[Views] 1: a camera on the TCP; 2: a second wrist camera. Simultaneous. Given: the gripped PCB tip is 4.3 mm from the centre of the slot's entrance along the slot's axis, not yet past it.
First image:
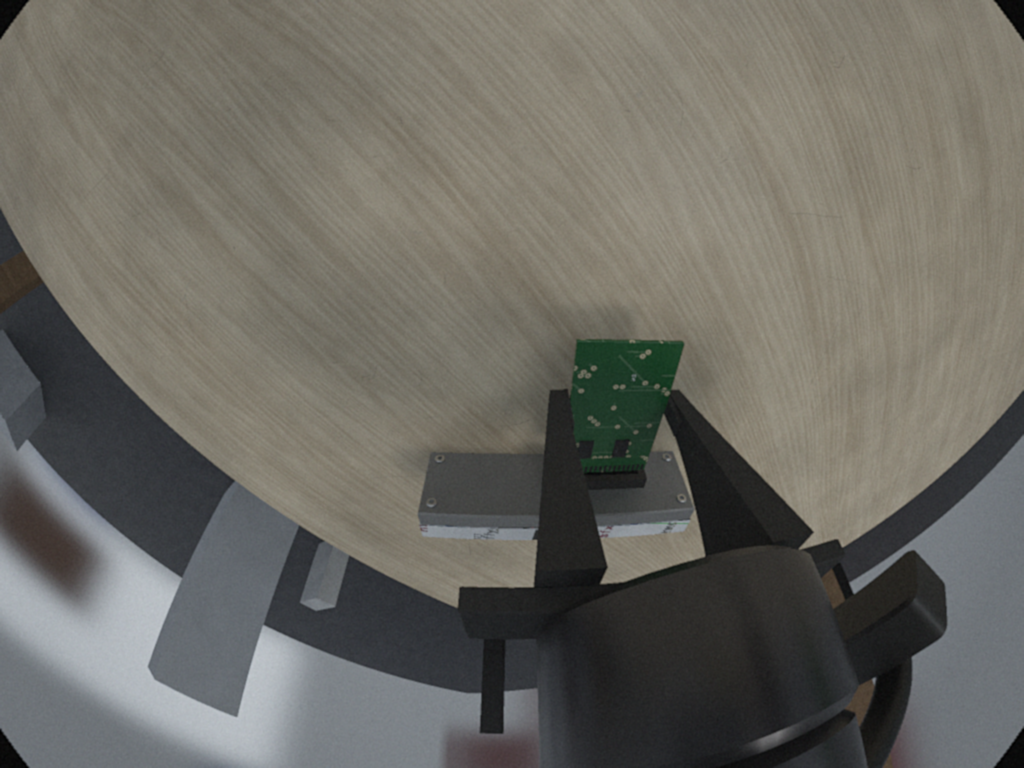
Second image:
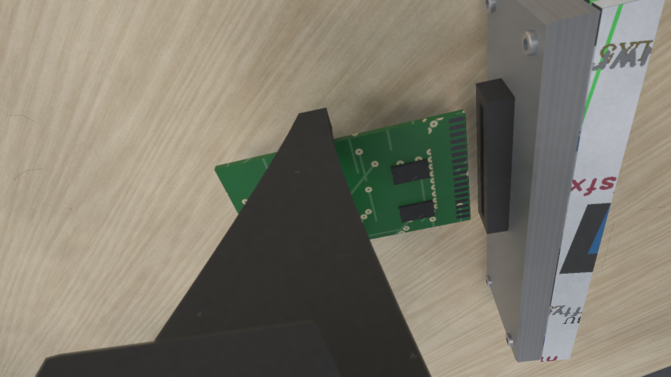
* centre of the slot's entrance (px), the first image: (596,472)
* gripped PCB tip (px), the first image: (603,470)
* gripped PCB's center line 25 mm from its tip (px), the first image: (614,427)
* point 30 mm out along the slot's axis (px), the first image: (608,419)
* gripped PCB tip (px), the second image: (467,169)
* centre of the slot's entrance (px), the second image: (481,165)
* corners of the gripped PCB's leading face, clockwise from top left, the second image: (463,109), (465,112), (471,219), (469,215)
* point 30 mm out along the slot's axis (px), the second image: (370,185)
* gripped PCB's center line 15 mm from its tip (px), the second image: (410,181)
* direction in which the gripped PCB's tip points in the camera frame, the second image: [0.97, -0.21, -0.12]
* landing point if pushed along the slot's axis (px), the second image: (484,166)
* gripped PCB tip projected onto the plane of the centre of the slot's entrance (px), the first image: (601,477)

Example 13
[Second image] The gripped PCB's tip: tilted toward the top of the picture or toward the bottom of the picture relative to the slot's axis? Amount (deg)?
1.7 deg up

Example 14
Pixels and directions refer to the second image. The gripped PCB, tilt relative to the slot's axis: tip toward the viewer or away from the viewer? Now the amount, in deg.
1.4 deg away

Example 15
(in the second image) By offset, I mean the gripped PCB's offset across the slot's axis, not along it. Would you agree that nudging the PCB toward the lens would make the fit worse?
Yes

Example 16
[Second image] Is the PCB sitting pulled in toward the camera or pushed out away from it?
Pulled in toward the camera, 3.3 mm.
